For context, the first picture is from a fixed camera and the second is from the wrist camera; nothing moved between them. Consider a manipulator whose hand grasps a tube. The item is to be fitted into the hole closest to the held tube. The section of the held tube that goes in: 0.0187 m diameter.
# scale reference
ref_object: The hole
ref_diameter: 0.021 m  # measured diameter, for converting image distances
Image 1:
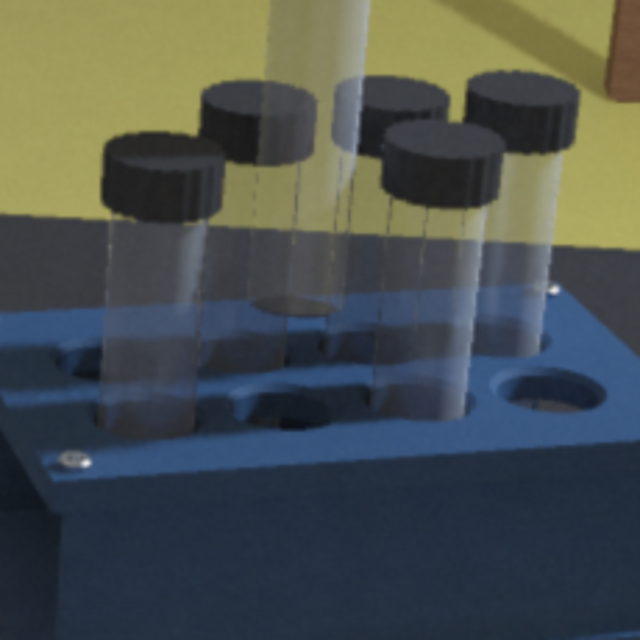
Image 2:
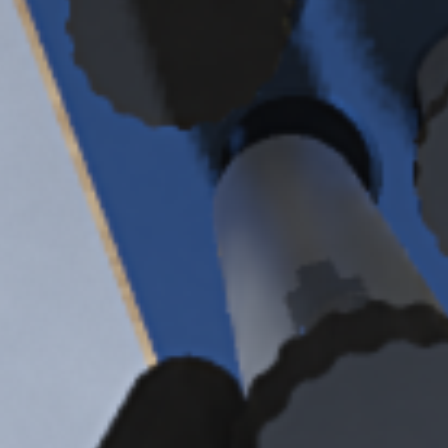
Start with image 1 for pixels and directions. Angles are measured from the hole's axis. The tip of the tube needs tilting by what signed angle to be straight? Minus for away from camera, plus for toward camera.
-7.6°

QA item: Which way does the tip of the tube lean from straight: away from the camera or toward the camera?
The tip leans 7.6° toward the camera.
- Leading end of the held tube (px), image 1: [294, 307]
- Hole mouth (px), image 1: [283, 406]
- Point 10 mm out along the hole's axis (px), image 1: [287, 360]
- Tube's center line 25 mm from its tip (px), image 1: [304, 182]
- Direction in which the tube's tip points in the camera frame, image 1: [-0.06, 0.96, 0.29]
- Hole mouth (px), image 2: [295, 173]
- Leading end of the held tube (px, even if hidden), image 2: [287, 209]
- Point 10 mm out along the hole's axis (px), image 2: [291, 188]
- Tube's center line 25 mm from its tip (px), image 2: [306, 256]
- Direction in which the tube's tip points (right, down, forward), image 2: [-0.13, 0.02, 0.99]
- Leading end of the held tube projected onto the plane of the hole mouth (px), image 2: [295, 176]
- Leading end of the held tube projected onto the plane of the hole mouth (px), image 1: [285, 406]
